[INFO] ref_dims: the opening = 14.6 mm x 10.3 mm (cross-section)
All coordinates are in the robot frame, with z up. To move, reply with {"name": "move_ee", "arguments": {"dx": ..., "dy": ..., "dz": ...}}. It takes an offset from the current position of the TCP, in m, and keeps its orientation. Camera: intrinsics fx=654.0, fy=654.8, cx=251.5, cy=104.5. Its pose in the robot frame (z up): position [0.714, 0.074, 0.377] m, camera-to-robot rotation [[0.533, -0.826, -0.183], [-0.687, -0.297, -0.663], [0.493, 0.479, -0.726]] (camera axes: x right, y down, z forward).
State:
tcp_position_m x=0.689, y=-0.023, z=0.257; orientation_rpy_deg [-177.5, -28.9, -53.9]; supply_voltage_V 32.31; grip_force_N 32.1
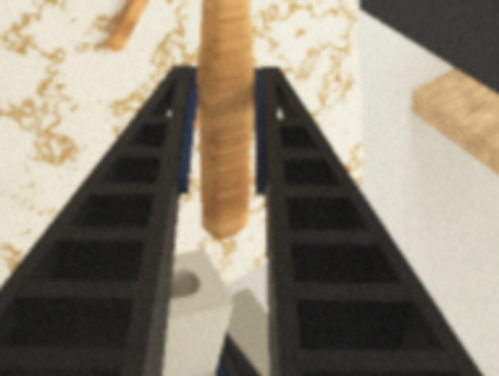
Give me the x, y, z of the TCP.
x=0.689, y=-0.023, z=0.257
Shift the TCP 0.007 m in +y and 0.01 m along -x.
{"name": "move_ee", "arguments": {"dx": -0.010, "dy": 0.007, "dz": 0.000}}
